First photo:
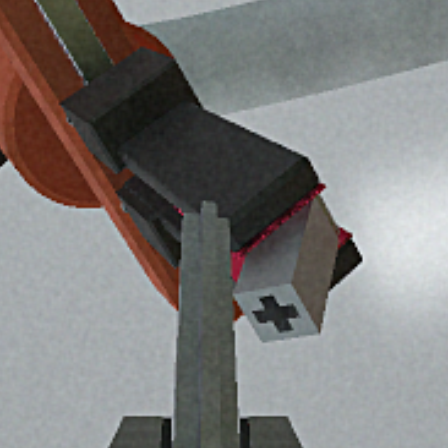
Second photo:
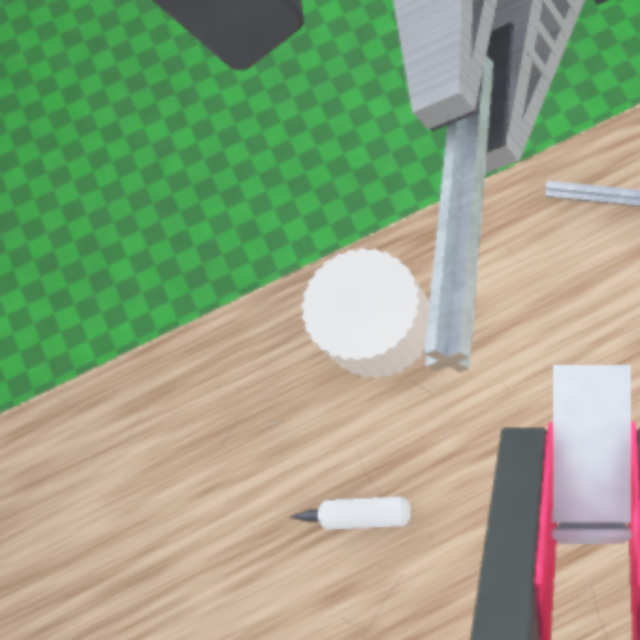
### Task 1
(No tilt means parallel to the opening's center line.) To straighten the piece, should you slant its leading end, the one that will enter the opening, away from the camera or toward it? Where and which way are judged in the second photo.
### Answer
away
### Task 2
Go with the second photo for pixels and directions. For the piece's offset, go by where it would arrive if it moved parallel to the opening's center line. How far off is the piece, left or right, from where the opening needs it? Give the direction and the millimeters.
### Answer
24 mm left
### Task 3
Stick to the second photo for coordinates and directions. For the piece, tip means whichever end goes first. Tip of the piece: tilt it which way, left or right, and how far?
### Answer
2° to the right
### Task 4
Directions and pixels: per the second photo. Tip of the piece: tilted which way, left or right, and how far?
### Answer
2° to the left
